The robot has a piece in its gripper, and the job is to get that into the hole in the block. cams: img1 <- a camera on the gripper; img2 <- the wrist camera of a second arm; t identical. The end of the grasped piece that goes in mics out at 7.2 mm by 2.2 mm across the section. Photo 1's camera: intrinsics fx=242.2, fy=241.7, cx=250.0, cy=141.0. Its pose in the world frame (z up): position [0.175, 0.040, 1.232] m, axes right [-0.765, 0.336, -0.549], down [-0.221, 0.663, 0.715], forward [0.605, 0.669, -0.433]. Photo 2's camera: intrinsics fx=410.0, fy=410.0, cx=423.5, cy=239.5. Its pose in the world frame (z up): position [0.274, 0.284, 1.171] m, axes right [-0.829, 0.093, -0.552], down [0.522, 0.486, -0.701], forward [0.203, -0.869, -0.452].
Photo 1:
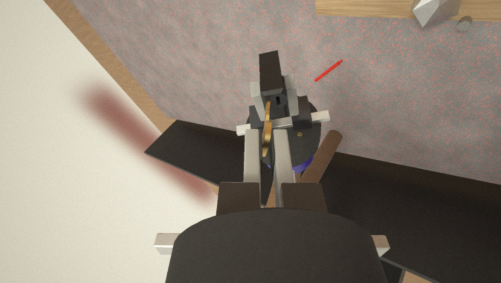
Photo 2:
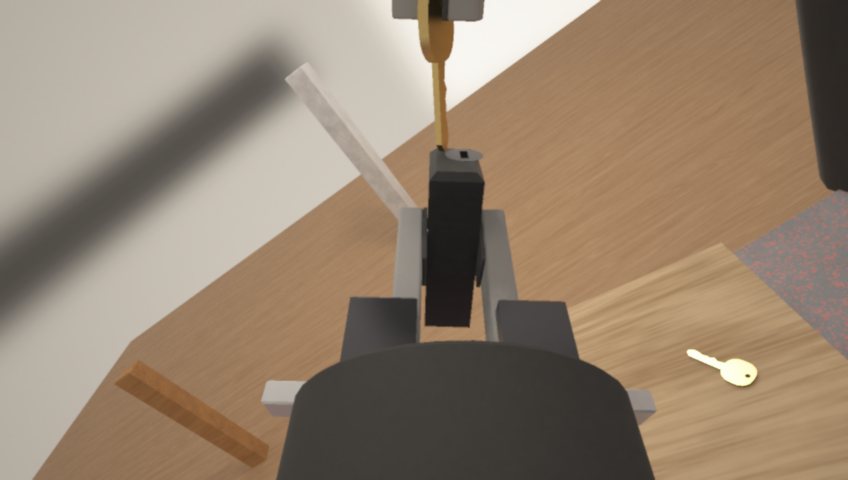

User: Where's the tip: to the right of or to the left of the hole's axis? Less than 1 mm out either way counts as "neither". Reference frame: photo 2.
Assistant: left

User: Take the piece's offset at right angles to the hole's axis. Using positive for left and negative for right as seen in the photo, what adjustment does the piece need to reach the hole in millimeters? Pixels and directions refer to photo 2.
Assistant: -7 mm

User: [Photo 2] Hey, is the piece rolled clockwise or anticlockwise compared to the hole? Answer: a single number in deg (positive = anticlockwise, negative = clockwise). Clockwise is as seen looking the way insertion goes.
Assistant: -22

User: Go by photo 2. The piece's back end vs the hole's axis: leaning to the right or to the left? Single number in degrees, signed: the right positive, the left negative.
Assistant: -5

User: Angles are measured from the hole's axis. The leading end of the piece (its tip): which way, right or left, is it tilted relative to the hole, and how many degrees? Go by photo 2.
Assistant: Right, 5°

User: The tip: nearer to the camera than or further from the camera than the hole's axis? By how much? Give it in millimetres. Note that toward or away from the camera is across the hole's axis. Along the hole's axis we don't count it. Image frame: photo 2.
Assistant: further, 2 mm
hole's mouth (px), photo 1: [278, 100]
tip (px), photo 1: [268, 100]
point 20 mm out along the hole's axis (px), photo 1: [280, 118]
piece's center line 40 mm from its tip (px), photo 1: [265, 139]
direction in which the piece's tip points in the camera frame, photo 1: [0.10, -0.73, 0.67]
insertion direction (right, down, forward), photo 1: [0.01, -0.73, 0.69]
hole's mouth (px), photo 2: [464, 154]
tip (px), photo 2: [443, 150]
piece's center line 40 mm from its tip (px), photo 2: [437, 20]
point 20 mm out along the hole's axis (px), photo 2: [468, 94]
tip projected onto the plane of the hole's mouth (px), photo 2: [442, 152]
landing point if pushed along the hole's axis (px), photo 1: [268, 100]
